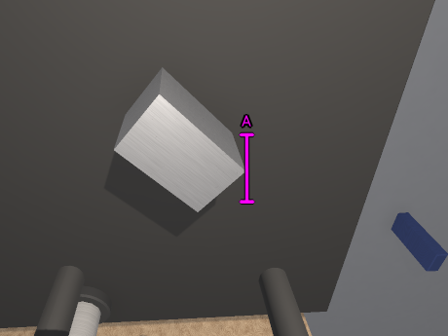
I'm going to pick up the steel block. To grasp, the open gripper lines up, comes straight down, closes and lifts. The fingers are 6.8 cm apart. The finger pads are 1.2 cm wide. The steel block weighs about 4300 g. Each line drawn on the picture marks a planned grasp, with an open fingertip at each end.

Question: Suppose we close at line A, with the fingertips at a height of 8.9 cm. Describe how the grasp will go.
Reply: The fingers miss it, and close on air.
